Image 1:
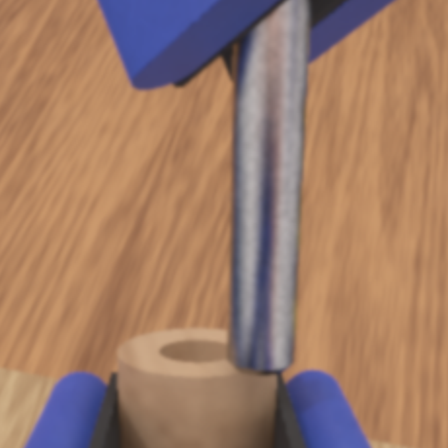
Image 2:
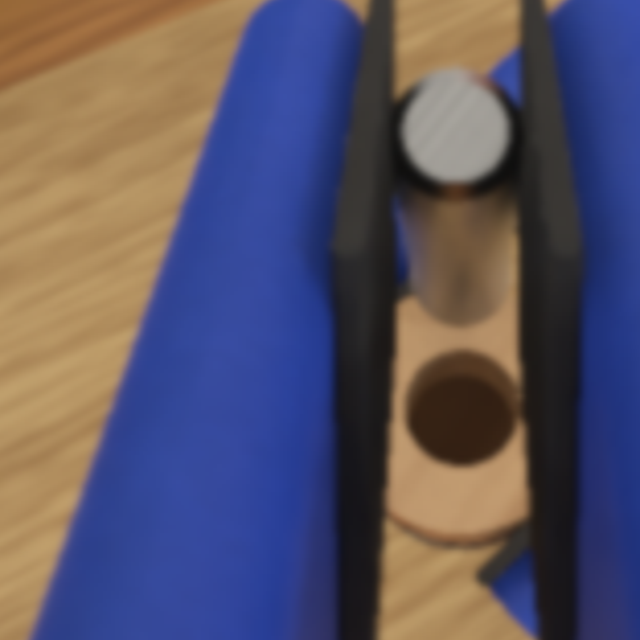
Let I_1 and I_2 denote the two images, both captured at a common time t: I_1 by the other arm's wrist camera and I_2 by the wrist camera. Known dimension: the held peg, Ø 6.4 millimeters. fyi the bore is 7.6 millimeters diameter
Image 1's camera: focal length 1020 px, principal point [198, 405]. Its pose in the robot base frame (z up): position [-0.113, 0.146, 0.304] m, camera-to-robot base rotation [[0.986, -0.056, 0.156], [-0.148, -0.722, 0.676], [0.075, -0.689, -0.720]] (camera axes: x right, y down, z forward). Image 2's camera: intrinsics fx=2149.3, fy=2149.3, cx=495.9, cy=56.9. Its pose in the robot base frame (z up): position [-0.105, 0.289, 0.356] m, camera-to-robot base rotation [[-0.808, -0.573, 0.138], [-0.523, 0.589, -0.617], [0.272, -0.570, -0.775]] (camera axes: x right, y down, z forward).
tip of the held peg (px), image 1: [260, 367]
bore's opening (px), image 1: [197, 350]
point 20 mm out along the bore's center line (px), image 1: [197, 143]
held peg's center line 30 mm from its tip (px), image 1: [272, 26]
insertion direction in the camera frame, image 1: [0.00, 0.94, 0.35]
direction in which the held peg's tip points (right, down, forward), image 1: [-0.01, 0.94, 0.35]
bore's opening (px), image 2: [462, 407]
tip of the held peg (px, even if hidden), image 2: [461, 280]
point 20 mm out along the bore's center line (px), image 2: [462, 373]
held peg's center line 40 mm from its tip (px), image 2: [456, 145]
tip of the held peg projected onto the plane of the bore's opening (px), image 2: [461, 281]
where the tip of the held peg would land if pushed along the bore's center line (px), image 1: [260, 369]
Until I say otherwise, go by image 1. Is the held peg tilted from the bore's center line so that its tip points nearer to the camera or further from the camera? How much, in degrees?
0°
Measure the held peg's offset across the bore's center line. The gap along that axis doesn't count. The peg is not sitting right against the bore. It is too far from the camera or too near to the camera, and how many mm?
Too near to the camera, by 5.5 mm.
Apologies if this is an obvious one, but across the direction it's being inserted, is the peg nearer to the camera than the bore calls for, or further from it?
nearer
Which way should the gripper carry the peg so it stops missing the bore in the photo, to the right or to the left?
It should carry it to the left.
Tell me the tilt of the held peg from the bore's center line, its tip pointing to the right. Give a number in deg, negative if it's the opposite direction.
0
